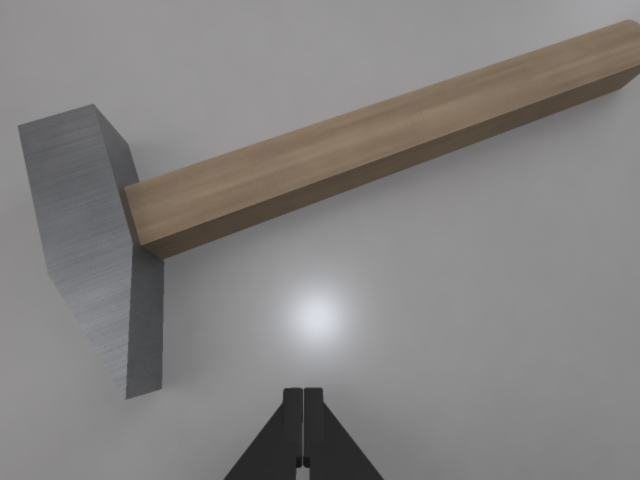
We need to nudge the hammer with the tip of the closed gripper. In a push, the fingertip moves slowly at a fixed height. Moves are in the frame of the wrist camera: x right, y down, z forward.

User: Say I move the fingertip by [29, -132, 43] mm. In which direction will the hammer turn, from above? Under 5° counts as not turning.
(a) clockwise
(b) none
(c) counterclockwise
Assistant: c

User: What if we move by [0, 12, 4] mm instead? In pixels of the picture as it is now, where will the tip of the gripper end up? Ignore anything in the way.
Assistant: [303, 422]
